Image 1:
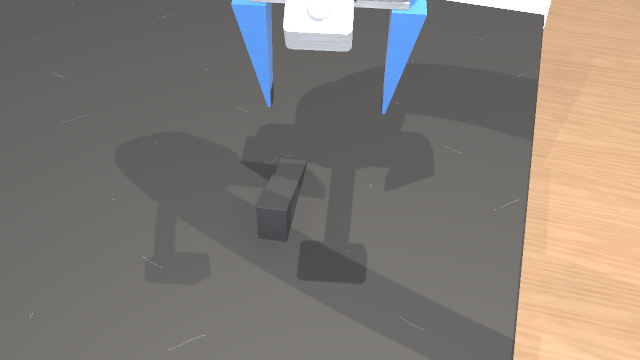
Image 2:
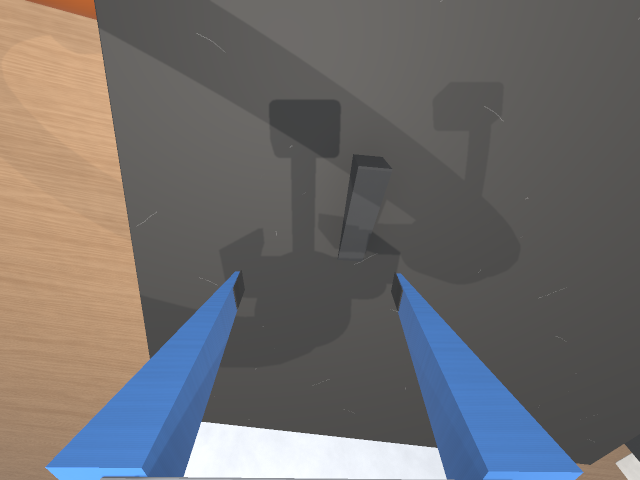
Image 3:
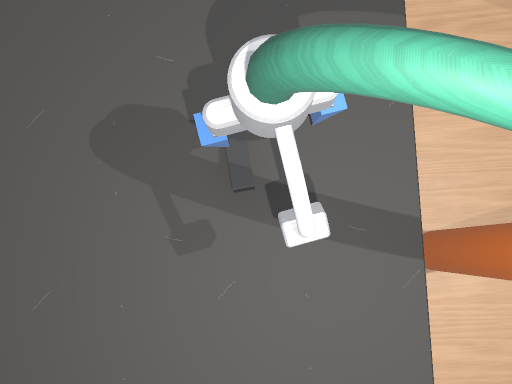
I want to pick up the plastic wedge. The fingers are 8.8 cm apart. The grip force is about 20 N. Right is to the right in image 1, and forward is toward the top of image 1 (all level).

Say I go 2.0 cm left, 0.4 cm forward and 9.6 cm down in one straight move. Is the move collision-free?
Yes
